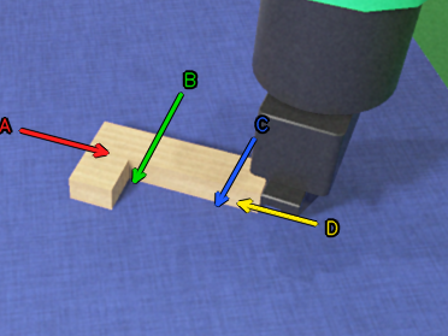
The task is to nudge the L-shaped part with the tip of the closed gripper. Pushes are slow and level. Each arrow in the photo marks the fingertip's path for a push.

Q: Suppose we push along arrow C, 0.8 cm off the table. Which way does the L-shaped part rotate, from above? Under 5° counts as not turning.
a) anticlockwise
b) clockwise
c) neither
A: b
